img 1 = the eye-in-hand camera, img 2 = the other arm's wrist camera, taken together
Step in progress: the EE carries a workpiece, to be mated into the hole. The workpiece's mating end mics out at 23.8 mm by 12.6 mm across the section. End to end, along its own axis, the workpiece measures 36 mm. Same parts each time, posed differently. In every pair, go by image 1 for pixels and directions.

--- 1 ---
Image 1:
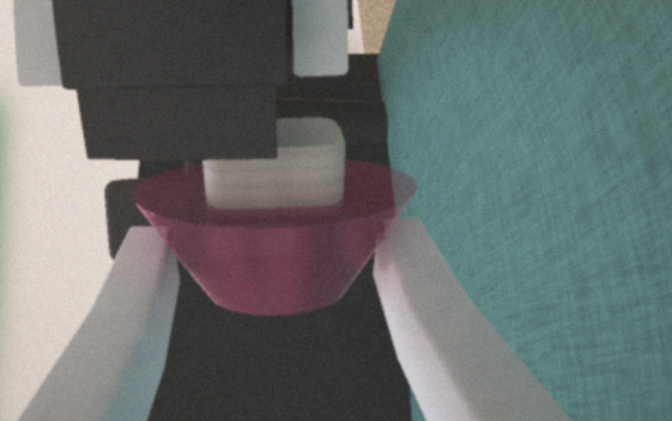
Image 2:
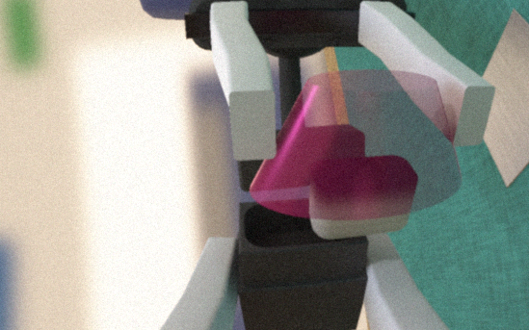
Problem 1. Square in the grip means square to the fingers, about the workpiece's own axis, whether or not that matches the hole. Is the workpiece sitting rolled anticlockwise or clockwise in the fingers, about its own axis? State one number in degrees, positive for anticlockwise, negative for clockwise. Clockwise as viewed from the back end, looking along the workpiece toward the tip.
0.0

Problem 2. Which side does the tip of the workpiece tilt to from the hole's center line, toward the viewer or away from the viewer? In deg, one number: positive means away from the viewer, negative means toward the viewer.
-0.1

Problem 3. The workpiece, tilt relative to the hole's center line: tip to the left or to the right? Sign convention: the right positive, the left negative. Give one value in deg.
0.0

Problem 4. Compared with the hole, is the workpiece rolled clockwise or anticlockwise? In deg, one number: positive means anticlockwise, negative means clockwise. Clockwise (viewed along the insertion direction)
-0.8

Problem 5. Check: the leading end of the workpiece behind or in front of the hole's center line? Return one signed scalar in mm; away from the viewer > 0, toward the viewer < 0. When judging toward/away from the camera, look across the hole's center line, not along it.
+0.1

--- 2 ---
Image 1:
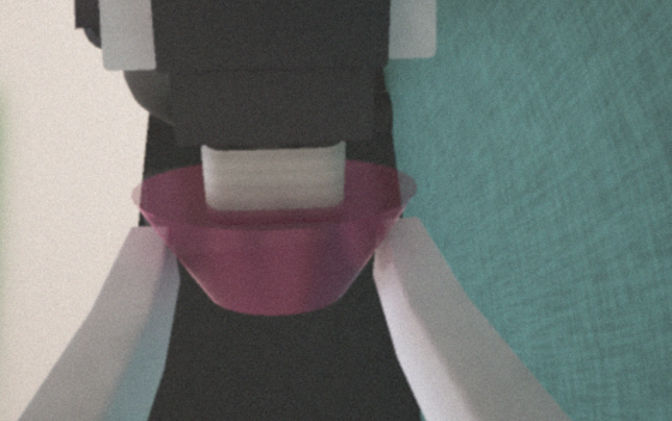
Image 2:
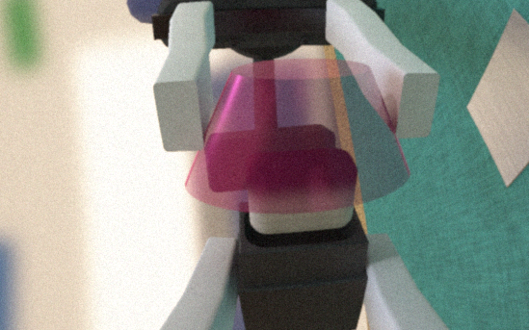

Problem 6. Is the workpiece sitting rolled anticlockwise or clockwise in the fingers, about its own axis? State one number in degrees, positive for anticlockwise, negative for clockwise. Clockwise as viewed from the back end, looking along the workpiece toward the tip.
0.0

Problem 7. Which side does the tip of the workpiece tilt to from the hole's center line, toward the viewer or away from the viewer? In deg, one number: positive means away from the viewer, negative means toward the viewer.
0.0

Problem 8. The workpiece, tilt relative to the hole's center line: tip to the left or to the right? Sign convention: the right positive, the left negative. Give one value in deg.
0.0

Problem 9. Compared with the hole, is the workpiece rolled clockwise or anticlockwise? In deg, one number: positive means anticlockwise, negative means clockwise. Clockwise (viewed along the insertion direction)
0.0

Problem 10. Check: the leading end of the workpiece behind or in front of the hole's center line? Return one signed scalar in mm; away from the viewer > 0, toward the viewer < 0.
0.0

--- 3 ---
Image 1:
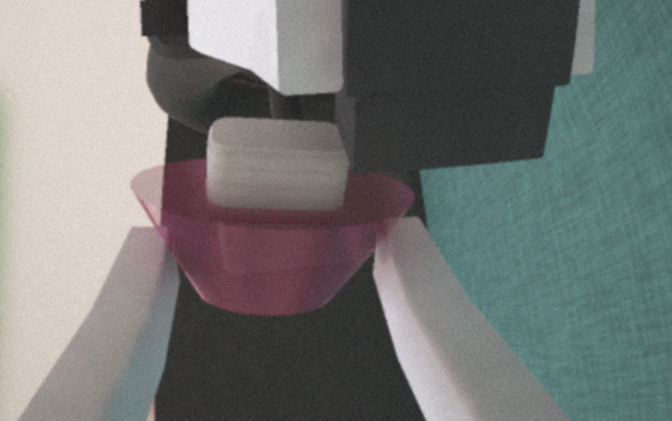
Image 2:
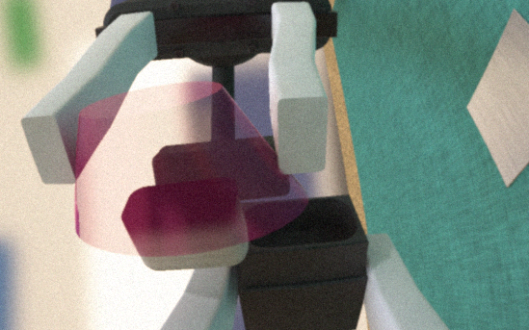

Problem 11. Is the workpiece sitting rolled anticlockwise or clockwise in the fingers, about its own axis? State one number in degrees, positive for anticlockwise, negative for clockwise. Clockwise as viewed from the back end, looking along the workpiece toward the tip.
-1.1

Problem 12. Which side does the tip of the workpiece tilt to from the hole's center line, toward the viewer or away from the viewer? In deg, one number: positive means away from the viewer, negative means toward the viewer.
+1.5

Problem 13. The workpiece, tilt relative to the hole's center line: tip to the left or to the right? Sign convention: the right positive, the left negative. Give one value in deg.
+5.7

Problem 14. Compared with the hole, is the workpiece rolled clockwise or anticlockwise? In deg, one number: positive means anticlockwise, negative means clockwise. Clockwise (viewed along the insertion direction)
-1.1

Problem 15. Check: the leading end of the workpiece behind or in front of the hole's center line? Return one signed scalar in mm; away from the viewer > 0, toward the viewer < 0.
+3.9

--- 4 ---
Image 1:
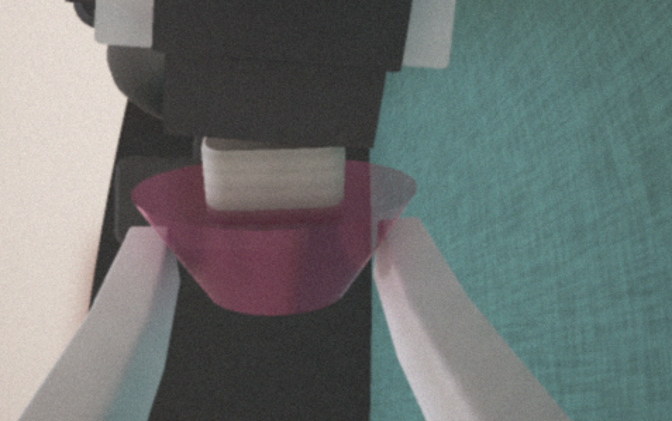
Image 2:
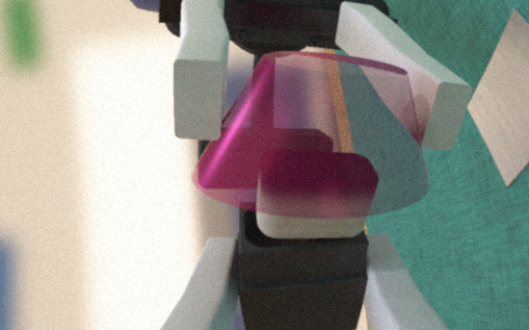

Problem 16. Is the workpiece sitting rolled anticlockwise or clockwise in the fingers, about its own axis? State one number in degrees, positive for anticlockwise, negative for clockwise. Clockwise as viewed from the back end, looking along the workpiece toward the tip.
0.0

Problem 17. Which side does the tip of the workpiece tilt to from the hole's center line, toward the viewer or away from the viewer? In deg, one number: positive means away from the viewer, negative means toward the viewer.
-0.4

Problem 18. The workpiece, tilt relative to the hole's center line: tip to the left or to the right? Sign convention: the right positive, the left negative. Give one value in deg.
-6.7

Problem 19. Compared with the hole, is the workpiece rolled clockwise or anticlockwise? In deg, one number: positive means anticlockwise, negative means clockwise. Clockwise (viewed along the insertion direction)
0.0

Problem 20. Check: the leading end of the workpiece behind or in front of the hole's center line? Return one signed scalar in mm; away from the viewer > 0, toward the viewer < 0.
+5.1

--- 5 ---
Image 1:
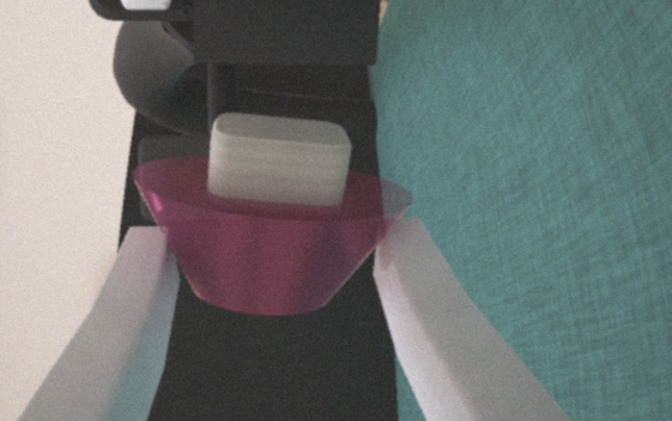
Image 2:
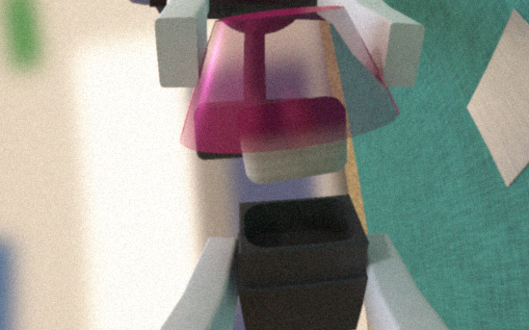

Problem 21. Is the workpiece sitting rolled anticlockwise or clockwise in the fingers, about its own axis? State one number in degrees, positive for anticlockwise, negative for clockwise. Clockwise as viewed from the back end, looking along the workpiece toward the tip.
-0.3

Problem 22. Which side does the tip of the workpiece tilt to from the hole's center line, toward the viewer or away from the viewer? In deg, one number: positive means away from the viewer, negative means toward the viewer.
+3.5

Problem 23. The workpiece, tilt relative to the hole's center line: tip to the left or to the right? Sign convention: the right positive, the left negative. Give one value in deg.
+4.9

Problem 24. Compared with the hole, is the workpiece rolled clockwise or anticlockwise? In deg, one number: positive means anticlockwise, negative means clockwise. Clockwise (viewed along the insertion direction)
+1.1

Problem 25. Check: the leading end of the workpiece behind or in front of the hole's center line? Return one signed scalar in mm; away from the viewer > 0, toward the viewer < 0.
-7.0

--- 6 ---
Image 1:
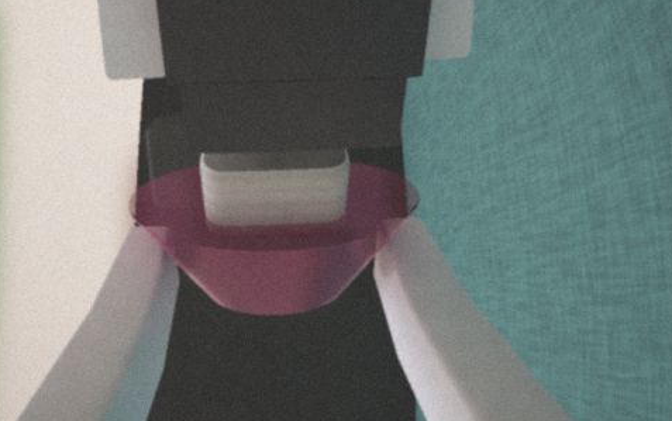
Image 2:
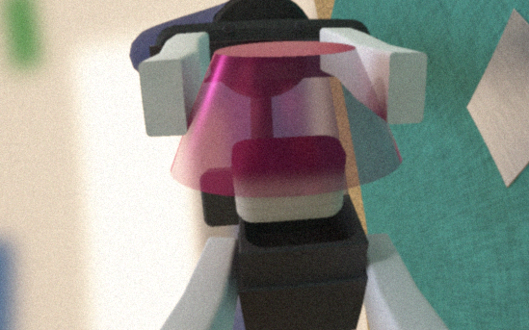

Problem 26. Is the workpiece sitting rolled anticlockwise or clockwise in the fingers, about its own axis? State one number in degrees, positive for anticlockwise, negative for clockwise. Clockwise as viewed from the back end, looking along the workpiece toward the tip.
-0.6

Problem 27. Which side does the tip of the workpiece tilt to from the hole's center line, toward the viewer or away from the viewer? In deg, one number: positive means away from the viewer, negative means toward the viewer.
+2.0

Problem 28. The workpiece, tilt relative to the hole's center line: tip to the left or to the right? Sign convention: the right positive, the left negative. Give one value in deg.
+0.4

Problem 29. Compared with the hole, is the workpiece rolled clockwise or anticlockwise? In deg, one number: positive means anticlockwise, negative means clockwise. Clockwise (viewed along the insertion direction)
-0.6

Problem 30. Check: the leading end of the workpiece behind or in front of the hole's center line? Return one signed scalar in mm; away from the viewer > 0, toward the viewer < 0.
+0.1
